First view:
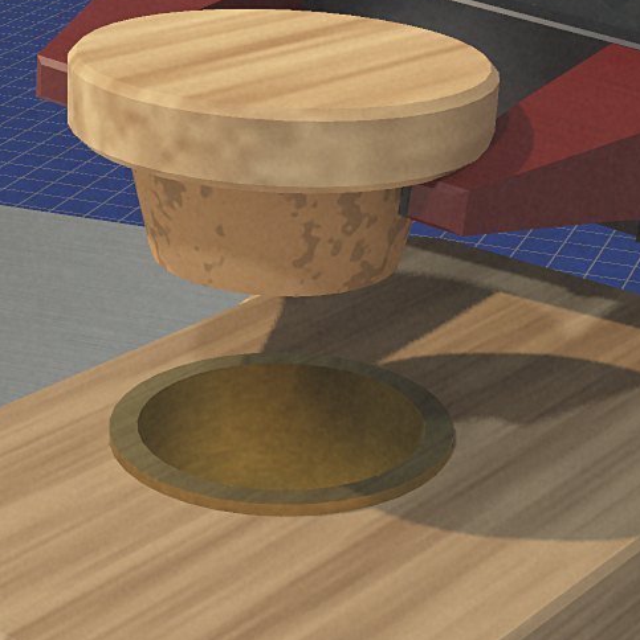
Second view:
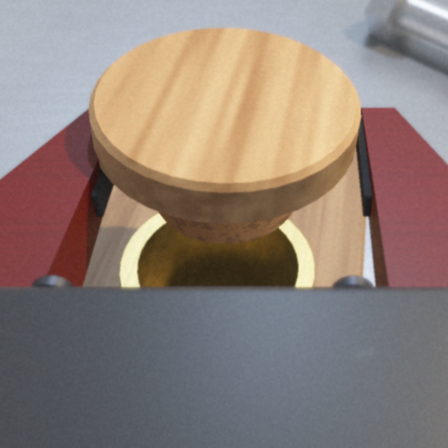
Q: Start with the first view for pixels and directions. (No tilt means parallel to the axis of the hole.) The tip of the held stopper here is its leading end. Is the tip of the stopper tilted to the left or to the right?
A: The tip is tilted to the left.
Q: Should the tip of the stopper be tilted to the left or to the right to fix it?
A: The tip should be tilted to the right.
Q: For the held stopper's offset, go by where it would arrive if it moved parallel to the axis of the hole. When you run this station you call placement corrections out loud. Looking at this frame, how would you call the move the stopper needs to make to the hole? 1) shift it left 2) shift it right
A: 2
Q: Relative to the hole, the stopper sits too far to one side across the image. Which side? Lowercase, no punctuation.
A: left
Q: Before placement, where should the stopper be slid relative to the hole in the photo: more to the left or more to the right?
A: It should be slid more to the right.
